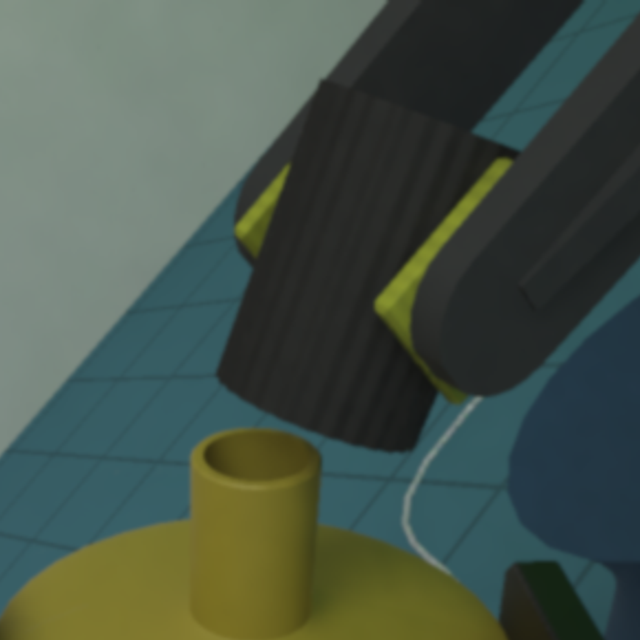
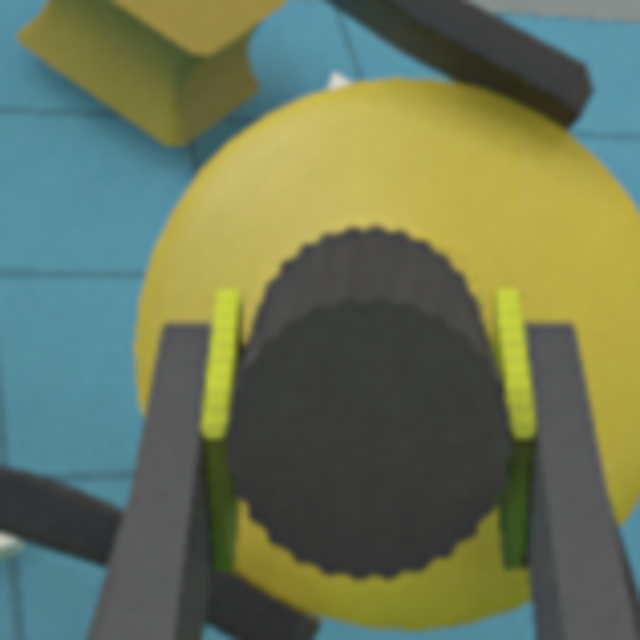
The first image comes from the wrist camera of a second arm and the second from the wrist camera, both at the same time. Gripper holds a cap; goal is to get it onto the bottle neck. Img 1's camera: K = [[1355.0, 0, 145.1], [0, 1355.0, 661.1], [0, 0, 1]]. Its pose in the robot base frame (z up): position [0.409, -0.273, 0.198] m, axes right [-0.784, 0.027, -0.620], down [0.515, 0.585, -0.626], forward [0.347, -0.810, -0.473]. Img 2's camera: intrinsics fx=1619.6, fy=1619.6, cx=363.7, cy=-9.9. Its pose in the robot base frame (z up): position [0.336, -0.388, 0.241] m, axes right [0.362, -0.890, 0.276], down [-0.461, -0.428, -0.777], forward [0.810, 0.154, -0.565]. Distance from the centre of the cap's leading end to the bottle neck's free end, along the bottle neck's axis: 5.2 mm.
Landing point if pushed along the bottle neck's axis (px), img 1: (311, 463)
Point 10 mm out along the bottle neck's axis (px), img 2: (415, 286)
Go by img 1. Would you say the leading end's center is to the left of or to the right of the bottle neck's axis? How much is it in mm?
Right, 4.9 mm
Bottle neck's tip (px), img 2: (412, 305)
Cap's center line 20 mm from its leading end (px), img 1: (406, 176)
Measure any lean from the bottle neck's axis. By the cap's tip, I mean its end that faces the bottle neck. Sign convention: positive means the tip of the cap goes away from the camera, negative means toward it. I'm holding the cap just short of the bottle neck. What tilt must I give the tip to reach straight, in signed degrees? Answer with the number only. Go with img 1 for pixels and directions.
13
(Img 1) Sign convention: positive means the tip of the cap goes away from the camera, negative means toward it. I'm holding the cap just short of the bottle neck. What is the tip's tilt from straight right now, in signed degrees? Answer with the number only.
-13
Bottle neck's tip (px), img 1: (256, 455)
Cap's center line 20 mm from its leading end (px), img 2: (368, 417)
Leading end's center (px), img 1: (315, 409)
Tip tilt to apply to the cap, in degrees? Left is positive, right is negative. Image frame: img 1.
-18°
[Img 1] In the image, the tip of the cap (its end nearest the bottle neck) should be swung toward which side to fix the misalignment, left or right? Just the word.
right
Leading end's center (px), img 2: (368, 340)
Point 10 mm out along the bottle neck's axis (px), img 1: (260, 349)
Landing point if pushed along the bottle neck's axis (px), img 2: (368, 348)
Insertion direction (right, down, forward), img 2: [0.00, 0.33, 0.94]
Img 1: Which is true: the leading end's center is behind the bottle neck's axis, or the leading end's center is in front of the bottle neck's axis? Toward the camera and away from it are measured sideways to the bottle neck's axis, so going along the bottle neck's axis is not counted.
In front
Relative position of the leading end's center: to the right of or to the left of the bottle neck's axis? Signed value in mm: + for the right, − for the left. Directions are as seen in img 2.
-3.6
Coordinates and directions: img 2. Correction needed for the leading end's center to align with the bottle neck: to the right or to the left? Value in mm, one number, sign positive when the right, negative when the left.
3.6
